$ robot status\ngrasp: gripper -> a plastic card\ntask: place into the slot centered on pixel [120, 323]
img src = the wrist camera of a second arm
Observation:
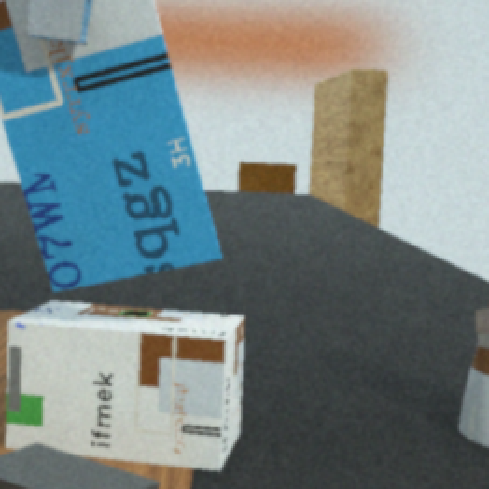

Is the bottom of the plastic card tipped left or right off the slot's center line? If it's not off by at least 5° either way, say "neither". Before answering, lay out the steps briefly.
Bottom at (135, 276)
50 mm back along its center line: (88, 110)
If it were straight, that would be at (141, 105)
The difference has a component of 52.4 px left
At about 3.51 px/mm, that's 52.4 / 3.51 = 14.9 mm
Its back end leans asin(14.9 / 50) = 17° that way, so its bottom points right
Answer: right

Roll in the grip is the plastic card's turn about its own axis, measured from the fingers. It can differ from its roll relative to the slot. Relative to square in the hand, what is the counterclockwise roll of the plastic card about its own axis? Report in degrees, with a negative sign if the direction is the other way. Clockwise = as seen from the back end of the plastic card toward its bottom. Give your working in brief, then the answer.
Across its bottom, its midline runs from (58, 291) to (217, 259)
Square in the fingers, that would run from (57, 292) to (218, 258)
So it's rolled about 2° clockwise
Answer: -2

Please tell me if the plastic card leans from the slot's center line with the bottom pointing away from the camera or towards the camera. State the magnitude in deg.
3° away

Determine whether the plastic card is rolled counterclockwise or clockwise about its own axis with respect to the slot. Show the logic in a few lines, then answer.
Across its bottom, its midline runs from (58, 291) to (217, 259)
Matched to the slot, that would run from (56, 292) to (218, 258)
So it's rolled about 4° clockwise
Answer: clockwise
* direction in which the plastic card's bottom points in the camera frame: [0.25, 0.95, 0.18]
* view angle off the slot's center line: 78°
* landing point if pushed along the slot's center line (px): (133, 337)
